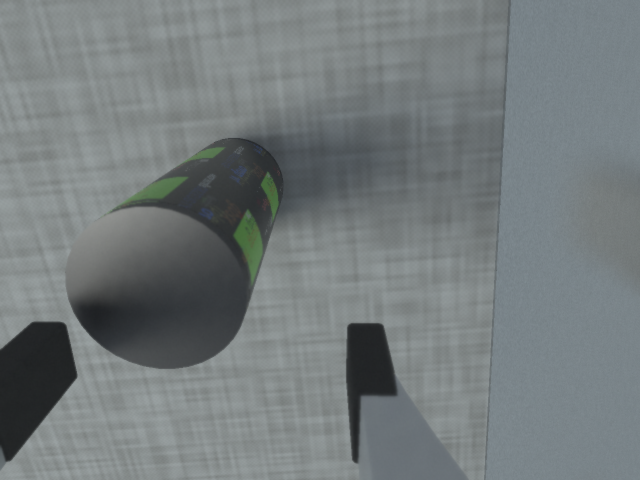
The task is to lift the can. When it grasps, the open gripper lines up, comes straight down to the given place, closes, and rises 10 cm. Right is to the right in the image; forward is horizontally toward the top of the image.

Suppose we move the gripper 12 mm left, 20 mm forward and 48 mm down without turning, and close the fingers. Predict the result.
It's held firmly, and lifts cleanly.

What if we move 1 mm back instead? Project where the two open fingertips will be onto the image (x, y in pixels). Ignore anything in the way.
(73, 352) and (346, 353)

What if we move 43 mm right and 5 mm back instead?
(227, 367) and (497, 368)

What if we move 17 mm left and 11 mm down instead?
(36, 330) and (290, 331)

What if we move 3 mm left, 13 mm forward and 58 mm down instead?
(135, 236) and (332, 236)

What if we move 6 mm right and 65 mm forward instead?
(43, 109) and (375, 110)
